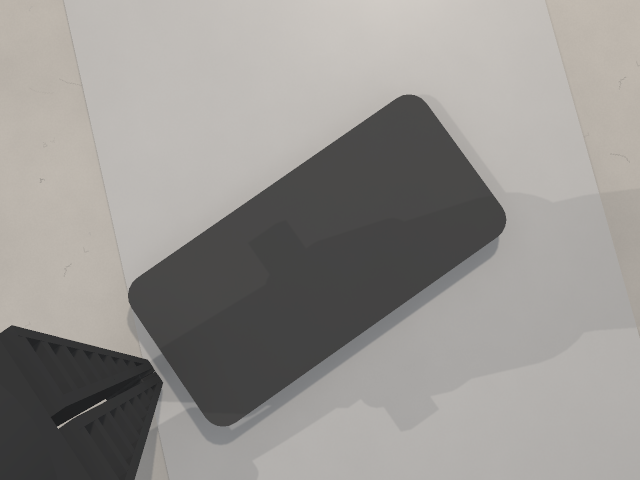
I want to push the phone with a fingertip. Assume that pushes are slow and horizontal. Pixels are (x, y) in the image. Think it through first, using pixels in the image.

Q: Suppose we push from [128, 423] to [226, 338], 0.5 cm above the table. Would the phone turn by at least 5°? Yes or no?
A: Center of mass: [317, 257]
Looking along the push, its line passes 0.1 cm right of the center of mass.
That leaves almost no lever to turn it.
Answer: No
